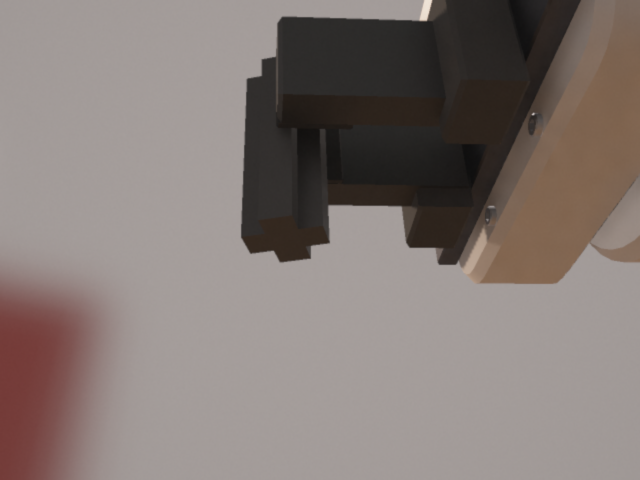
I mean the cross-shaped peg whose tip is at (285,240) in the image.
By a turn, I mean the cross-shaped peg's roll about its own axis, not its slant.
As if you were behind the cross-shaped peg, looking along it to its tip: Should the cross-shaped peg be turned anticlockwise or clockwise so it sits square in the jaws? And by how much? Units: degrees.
Anticlockwise, 16 degrees
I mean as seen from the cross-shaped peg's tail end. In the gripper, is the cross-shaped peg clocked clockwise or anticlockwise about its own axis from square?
Clockwise
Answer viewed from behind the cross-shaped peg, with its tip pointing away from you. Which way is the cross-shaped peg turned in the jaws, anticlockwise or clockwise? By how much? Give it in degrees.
Clockwise, 16 degrees
